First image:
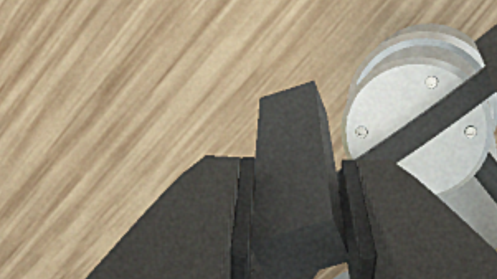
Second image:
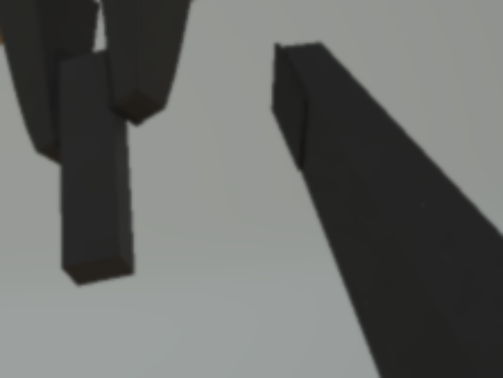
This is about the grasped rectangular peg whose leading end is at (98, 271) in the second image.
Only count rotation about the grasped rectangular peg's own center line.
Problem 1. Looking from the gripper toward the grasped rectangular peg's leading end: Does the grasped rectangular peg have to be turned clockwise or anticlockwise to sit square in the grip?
Clockwise

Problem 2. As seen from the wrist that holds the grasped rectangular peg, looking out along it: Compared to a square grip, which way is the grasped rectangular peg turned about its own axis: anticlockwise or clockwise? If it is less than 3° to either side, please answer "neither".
Anticlockwise
